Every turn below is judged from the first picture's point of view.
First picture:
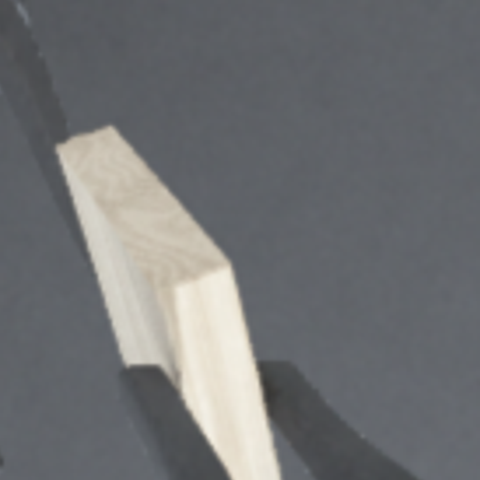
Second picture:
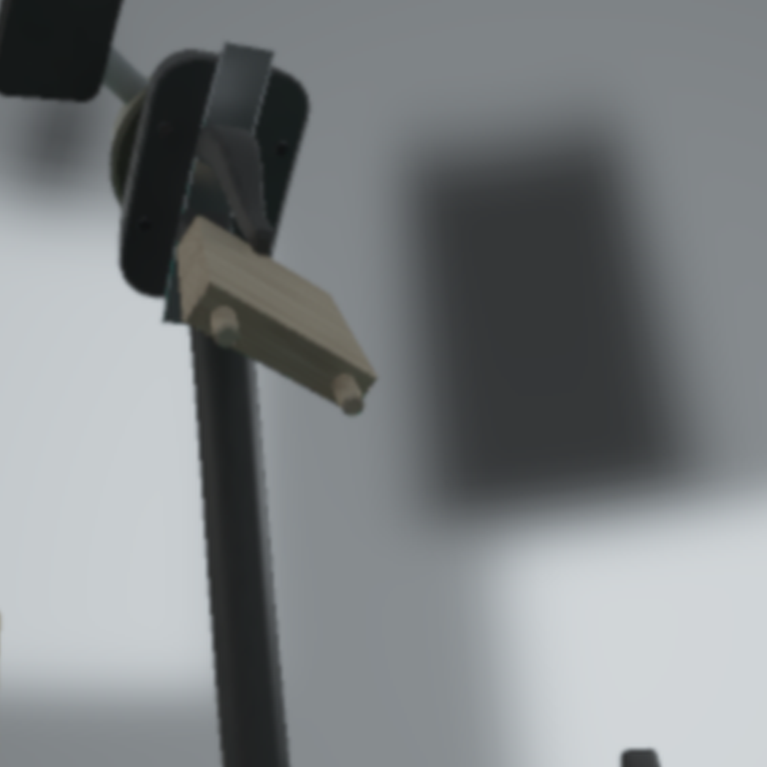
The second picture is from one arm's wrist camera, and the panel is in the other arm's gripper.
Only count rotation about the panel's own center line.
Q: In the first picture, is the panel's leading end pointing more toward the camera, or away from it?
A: Away
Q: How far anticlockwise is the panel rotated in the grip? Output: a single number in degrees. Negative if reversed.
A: 22
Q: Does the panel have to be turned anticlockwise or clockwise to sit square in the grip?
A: Clockwise
